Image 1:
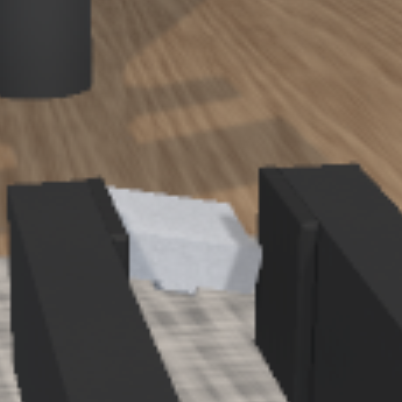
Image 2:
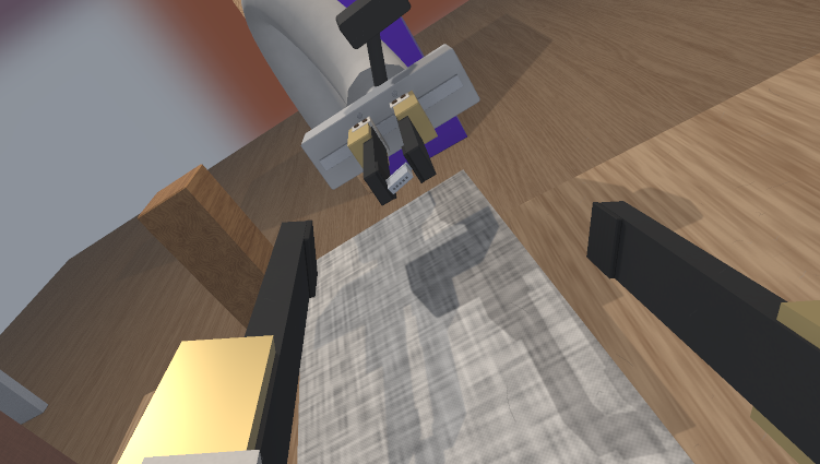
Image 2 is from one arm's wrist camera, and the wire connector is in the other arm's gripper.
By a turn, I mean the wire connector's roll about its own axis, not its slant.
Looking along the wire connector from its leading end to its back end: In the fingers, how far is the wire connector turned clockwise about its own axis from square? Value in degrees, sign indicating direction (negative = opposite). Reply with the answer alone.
-12
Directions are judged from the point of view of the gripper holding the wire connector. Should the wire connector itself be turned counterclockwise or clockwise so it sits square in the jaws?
counterclockwise
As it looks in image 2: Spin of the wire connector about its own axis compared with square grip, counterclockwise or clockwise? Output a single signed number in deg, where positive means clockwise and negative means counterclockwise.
-12
